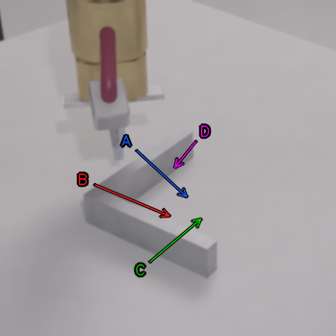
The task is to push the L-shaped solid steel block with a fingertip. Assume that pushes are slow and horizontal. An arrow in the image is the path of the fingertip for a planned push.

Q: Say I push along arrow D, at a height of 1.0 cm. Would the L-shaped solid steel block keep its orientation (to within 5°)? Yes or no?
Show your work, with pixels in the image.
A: The push goes from (195, 141) to (175, 167).
In the image, it goes mostly down.
The center of mass is at (147, 199). Projected to the push's height, it's at (147, 205).
The push's line passes through the center of mass.
Pushing down, through the center of mass, slides it with almost no turn.
Answer: Yes
